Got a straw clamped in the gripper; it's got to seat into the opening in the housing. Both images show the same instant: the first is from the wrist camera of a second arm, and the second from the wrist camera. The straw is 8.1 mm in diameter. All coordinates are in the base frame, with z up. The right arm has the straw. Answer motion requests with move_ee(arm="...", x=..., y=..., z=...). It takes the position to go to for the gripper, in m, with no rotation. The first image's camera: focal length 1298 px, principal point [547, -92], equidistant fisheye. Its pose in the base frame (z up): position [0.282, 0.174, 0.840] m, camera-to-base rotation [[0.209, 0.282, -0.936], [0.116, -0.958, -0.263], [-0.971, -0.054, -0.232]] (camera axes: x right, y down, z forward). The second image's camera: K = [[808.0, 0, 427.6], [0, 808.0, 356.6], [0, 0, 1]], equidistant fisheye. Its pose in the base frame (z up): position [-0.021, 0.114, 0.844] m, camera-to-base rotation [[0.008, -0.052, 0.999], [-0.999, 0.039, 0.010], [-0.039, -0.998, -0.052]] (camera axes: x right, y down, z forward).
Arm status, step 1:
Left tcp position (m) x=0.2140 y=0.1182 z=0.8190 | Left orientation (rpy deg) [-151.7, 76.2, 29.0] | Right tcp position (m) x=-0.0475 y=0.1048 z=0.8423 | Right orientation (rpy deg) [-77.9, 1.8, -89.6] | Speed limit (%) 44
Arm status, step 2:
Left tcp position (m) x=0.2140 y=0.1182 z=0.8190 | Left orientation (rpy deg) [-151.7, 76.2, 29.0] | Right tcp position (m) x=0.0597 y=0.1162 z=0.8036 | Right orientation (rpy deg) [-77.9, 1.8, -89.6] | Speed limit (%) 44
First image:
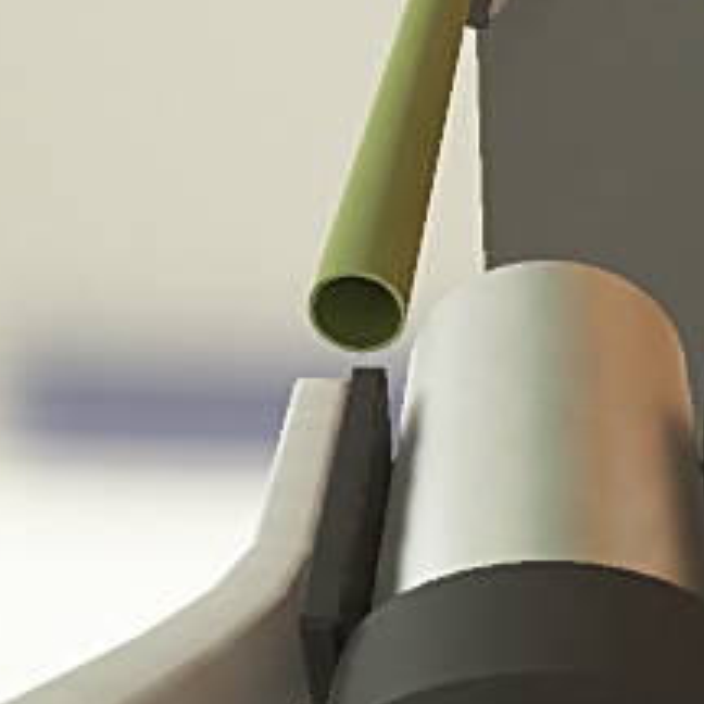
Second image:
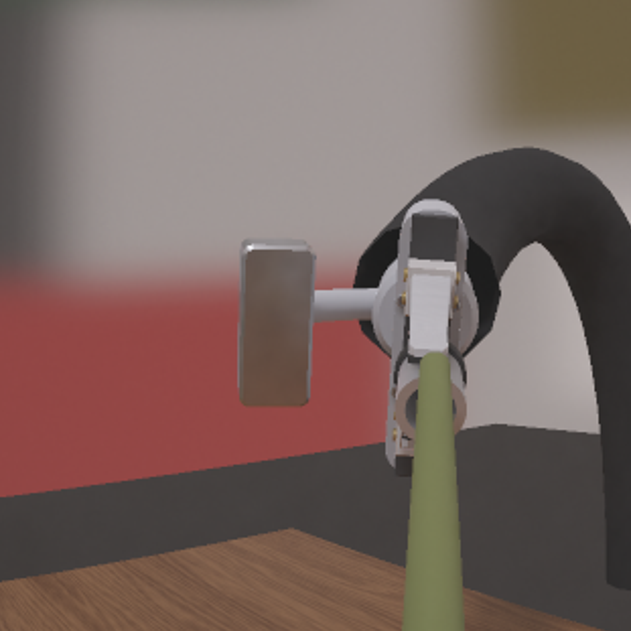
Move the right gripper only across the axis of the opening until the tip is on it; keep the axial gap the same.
move_ee(arm="right", x=0.0629, y=0.1179, z=0.7887)

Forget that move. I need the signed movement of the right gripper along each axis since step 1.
x=0.1072 y=0.0114 z=-0.0387

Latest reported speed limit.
44%

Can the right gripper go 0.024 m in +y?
move_ee(arm="right", x=0.0597, y=0.1402, z=0.8036)
